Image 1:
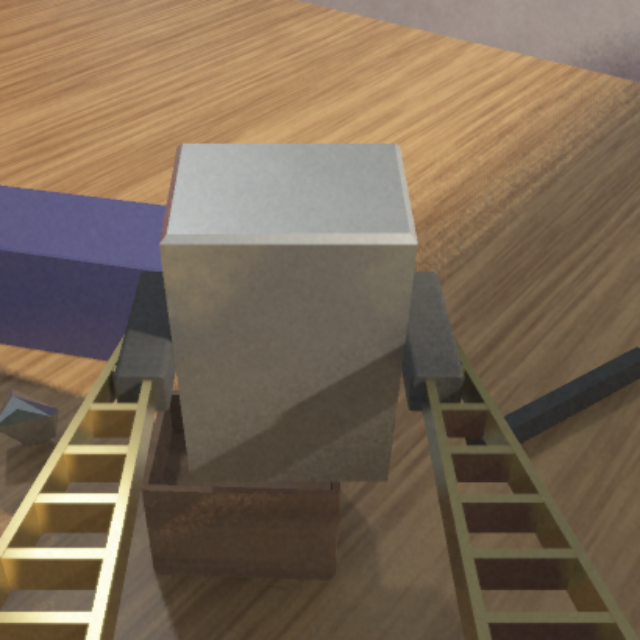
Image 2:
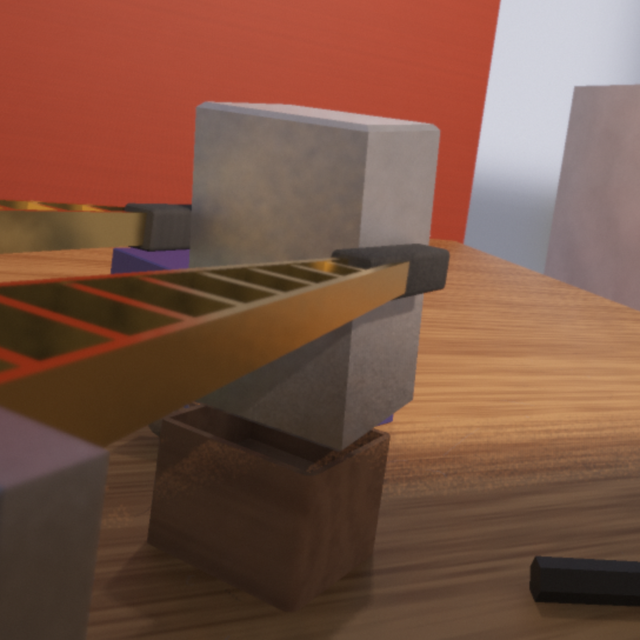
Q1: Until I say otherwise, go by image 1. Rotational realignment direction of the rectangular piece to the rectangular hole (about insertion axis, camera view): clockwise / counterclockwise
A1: clockwise
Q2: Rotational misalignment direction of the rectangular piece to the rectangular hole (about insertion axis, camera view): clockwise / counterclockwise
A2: counterclockwise
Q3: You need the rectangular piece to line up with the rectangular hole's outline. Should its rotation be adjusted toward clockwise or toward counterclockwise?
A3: It should be adjusted toward clockwise.
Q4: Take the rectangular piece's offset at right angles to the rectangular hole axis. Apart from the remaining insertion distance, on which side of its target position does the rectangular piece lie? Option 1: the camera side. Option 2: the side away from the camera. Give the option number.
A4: 1
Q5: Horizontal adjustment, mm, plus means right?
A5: -10.1 mm
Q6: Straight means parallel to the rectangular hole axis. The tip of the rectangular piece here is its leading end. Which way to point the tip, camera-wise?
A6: Toward the camera.
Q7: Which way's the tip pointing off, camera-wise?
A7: Away from the camera.
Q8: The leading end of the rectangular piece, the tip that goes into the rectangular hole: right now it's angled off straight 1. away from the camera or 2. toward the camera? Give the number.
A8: 1
